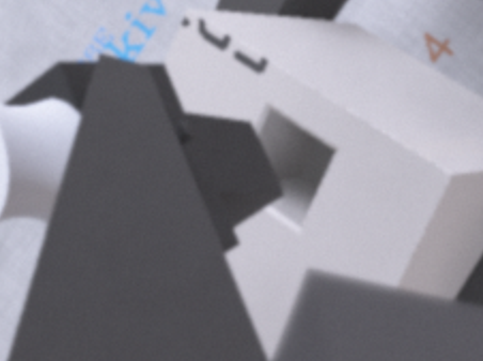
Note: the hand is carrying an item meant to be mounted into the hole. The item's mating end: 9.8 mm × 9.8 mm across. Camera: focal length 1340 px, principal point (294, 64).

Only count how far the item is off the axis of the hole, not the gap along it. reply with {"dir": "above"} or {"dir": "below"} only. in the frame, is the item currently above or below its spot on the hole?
{"dir": "below"}

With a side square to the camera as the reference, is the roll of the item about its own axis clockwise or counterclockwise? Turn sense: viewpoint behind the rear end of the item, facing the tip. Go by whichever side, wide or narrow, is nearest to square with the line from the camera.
counterclockwise

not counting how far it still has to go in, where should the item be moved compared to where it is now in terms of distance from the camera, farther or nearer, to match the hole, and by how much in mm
farther, 4.0 mm

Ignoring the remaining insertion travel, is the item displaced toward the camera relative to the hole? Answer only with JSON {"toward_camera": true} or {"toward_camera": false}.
{"toward_camera": true}

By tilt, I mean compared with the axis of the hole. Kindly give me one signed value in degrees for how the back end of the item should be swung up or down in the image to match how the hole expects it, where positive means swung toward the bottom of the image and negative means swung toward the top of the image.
+5.7°

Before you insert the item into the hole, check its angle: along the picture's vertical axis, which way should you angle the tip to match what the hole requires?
Up

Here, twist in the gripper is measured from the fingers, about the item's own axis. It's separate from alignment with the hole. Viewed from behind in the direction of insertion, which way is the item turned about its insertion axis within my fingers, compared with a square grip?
Clockwise

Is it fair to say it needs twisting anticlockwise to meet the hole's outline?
Yes

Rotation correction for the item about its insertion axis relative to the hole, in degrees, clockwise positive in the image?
-30.6

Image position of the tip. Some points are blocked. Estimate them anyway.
(253, 180)

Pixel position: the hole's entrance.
(283, 167)

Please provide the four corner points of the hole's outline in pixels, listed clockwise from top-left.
(268, 107), (334, 150), (298, 227), (234, 183)

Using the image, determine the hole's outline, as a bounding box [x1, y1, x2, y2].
[234, 107, 334, 227]

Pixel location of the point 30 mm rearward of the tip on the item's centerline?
(81, 166)

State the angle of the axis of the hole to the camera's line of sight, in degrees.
32.9°

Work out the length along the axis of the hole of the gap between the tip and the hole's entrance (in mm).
12.9 mm

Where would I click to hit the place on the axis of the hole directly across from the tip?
(224, 172)

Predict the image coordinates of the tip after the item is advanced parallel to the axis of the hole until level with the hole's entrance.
(310, 175)
